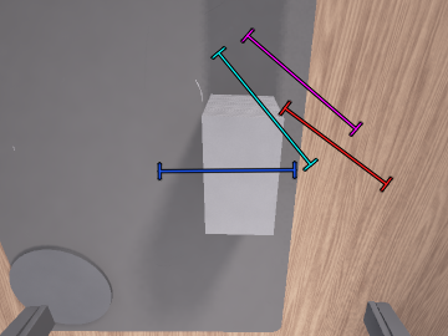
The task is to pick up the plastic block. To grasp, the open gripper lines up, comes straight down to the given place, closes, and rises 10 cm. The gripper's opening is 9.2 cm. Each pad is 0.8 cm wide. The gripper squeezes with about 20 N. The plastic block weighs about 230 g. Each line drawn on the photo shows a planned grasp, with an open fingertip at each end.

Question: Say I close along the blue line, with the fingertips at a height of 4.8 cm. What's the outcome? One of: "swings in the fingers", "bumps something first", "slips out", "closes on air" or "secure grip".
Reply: secure grip
